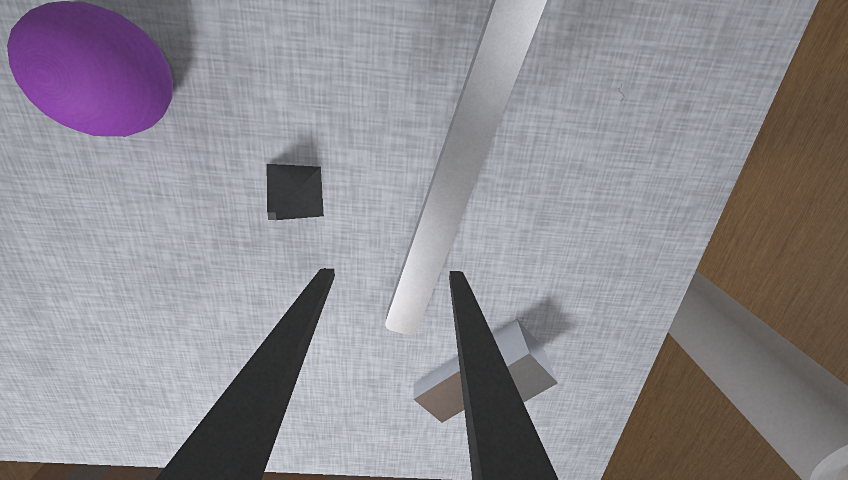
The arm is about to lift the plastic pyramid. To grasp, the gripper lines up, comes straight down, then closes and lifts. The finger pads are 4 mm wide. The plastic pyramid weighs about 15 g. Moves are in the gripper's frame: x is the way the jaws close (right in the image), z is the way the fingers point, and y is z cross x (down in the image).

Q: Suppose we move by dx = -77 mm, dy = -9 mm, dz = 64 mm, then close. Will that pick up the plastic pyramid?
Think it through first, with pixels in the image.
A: Open fingertips: (218, 196) and (305, 198)
Their height above the table: 22 mm
Way in: clear.
The fingers overlap it by 19 mm from their tips.
Width at the pads: 16 mm
Once gripped, the pads press on it about 20° from head-on.
Weight: about 15 g
Center of mass: (290, 197), 3 mm horizontally from the middle of where it's gripped
The pads can hold that.
Answer: Yes.
